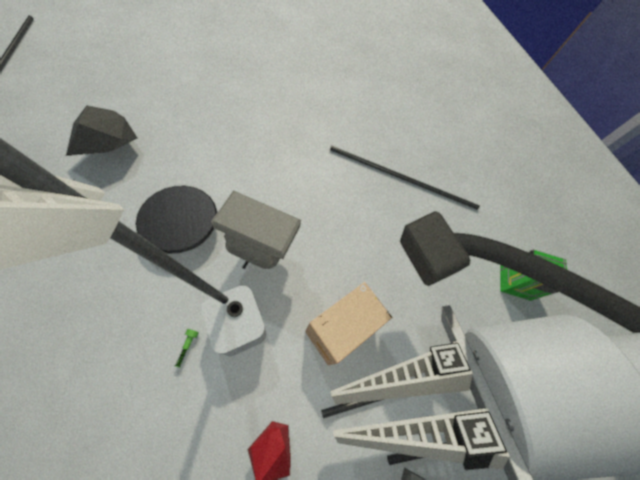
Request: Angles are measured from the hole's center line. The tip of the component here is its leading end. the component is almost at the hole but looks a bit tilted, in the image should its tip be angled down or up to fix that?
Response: its tip should be angled down.
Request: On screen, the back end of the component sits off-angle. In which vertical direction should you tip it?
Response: Up
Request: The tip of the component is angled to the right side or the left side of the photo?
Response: It is angled to the right side.
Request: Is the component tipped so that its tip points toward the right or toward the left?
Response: Its tip points toward the right.
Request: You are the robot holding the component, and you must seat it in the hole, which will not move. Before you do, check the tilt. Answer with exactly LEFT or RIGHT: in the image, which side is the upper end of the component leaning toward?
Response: LEFT
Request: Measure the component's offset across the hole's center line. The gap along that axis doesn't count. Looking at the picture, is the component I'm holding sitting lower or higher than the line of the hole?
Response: higher
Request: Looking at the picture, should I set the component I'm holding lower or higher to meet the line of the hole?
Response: lower
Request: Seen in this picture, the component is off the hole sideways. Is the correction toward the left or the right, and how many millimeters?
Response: Toward the right, 7 mm
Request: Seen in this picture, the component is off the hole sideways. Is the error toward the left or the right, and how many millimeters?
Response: Toward the left, 7 mm
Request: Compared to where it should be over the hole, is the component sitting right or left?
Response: left
